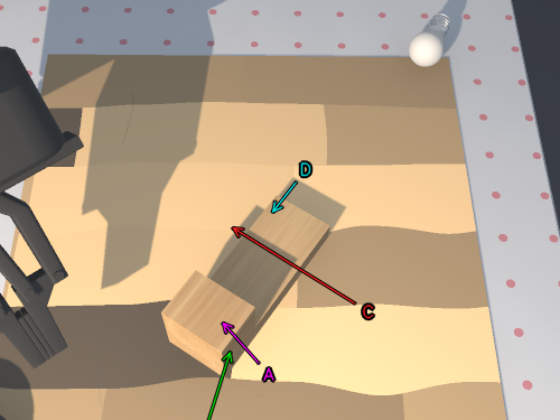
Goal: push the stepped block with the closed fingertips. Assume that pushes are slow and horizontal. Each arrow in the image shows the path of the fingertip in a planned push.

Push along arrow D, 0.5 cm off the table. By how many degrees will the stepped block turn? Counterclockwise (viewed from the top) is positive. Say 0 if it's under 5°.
0
